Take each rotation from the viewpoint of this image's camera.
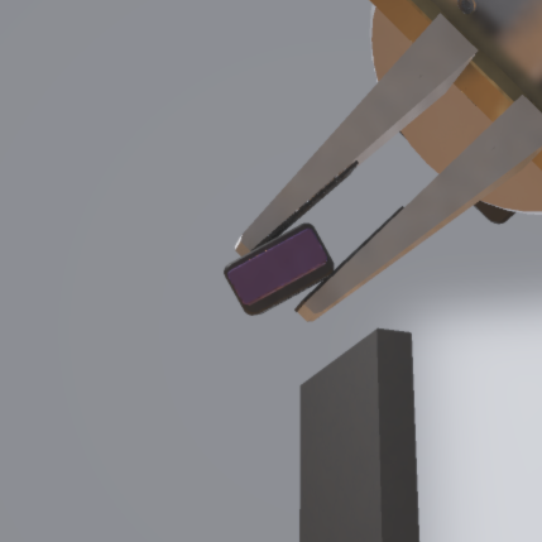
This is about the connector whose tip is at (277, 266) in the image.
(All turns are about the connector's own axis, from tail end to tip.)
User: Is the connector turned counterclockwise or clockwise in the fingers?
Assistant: Clockwise
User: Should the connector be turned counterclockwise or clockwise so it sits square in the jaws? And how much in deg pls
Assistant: 17° counterclockwise
